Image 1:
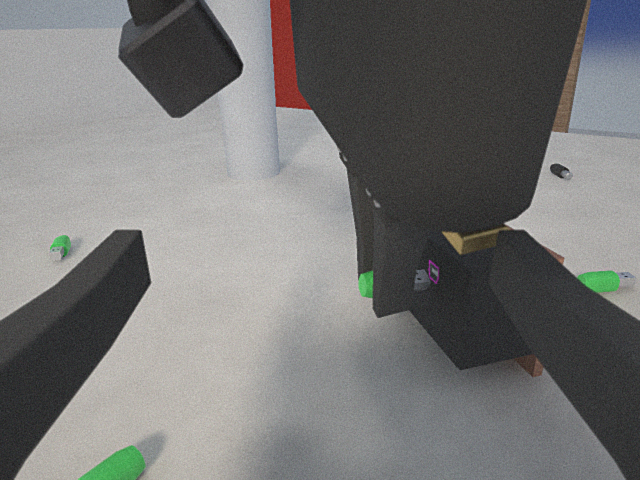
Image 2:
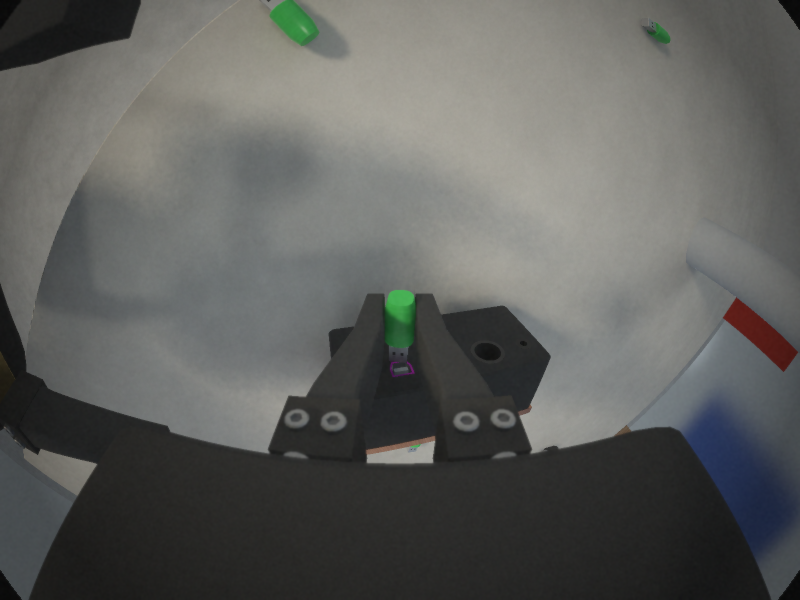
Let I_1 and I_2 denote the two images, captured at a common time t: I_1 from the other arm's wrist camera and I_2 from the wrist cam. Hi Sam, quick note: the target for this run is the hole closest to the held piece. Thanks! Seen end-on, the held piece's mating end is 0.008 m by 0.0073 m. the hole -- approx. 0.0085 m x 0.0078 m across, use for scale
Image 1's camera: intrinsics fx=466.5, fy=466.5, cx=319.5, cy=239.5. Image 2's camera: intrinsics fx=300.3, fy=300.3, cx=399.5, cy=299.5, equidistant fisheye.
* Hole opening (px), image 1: (433, 272)
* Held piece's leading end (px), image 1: (425, 280)
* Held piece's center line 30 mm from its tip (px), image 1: (368, 284)
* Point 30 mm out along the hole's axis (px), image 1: (376, 282)
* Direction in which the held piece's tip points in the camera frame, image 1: [0.96, -0.05, 0.28]
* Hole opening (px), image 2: (401, 368)
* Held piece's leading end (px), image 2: (398, 356)
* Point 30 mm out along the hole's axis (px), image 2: (402, 313)
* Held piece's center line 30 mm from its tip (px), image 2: (400, 304)
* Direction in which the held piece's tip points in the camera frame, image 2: [-0.03, 0.79, 0.61]
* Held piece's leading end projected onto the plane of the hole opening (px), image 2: (398, 362)
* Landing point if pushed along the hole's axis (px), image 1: (433, 279)
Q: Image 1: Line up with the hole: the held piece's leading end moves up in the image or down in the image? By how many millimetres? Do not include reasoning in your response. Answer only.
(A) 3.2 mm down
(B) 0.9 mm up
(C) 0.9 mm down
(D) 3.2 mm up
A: D
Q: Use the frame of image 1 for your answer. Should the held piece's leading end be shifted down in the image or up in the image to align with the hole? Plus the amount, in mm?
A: Up, 3.2 mm
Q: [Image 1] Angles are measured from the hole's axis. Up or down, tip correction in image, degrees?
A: Up 5°
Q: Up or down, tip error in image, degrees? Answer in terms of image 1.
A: Down 5°
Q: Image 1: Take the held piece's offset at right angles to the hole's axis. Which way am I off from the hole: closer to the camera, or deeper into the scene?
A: Deeper into the scene.
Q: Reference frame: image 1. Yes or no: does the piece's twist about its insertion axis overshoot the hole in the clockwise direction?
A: Yes
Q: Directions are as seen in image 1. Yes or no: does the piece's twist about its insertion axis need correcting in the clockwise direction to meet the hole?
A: No
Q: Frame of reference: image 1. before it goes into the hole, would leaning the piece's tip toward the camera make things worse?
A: no
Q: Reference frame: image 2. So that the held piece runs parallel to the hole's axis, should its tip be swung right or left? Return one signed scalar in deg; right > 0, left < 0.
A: 1
